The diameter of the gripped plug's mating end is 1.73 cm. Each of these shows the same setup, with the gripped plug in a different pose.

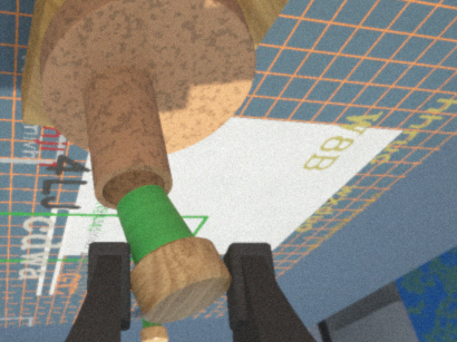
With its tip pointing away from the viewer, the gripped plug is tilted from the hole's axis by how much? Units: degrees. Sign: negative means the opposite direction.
1
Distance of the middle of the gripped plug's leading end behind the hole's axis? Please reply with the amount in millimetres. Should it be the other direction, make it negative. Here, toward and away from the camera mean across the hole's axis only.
1.2
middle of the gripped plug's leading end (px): [140, 202]

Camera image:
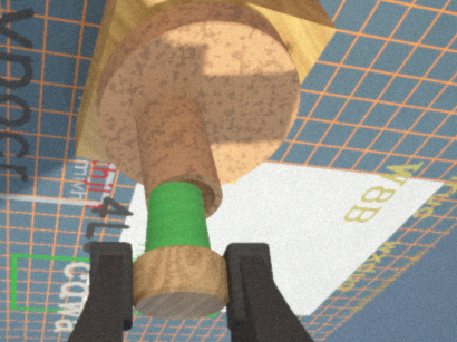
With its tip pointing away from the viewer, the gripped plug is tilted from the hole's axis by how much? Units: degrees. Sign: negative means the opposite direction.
-11
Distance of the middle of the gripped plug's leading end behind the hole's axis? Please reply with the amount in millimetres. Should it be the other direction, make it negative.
-5.3
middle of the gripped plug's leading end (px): [174, 196]

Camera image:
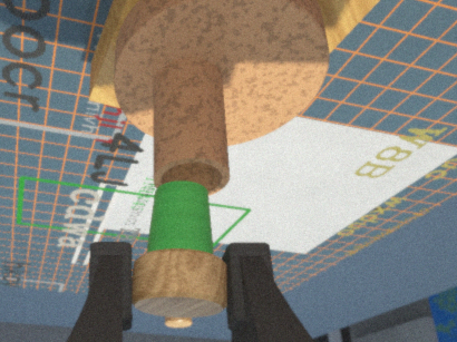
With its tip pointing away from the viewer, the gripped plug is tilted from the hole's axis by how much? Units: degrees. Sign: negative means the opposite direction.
-3
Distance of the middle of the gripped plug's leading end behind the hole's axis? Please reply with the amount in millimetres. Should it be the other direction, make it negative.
-6.4
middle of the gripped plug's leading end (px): [181, 193]

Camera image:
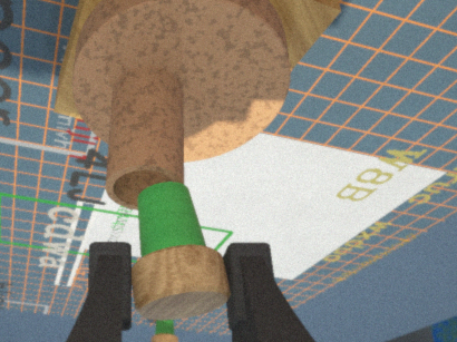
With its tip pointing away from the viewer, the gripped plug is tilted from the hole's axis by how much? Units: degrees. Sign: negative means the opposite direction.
-3
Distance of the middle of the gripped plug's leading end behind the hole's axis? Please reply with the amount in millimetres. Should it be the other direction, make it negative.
-0.3
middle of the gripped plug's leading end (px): [163, 196]

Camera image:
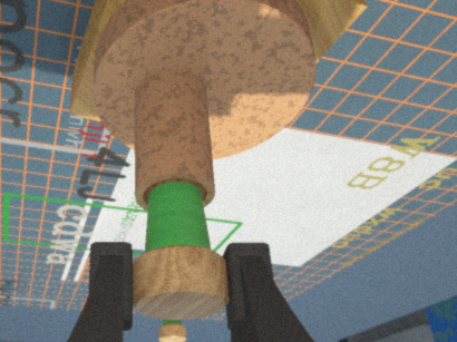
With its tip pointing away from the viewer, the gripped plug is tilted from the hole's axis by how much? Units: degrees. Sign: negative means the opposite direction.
0
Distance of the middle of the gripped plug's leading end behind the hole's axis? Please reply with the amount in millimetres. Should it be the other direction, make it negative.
0.0
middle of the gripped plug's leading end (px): [174, 196]

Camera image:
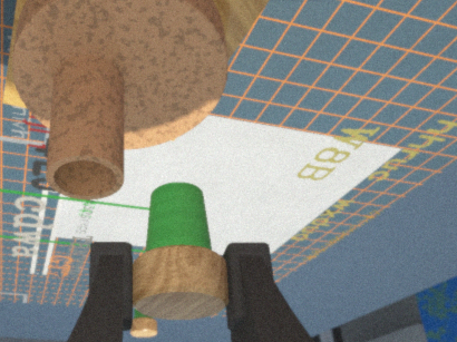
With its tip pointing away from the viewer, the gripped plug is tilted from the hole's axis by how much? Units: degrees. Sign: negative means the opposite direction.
0
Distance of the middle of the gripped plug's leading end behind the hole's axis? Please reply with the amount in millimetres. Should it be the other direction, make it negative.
-0.2
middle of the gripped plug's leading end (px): [176, 196]

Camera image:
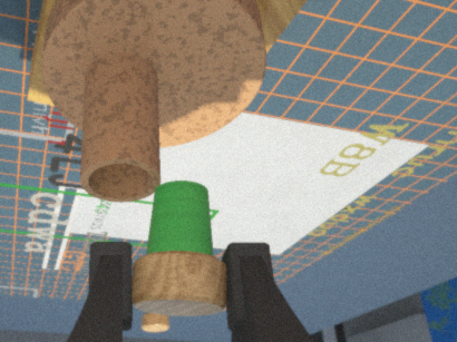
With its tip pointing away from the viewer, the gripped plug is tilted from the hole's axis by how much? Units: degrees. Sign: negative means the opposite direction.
-6
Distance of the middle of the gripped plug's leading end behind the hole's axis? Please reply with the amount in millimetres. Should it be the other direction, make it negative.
1.2
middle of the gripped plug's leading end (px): [181, 192]

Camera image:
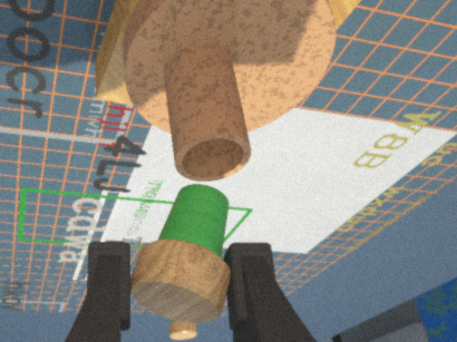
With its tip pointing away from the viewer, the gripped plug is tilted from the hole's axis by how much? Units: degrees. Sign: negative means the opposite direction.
6
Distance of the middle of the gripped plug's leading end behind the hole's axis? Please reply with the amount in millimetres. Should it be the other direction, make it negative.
-1.2
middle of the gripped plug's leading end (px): [203, 200]
